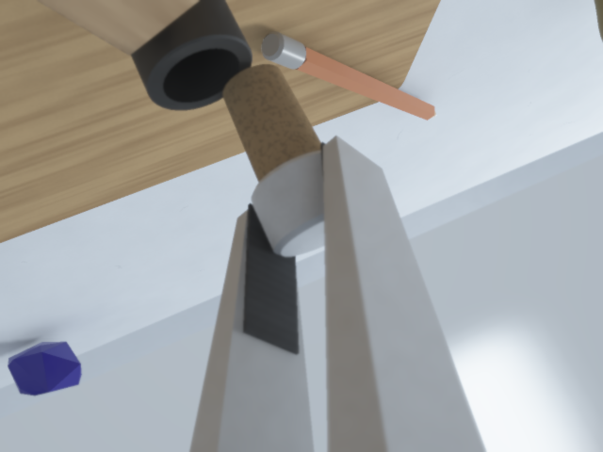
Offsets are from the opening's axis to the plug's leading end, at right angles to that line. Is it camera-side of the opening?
No.
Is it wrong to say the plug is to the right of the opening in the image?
No
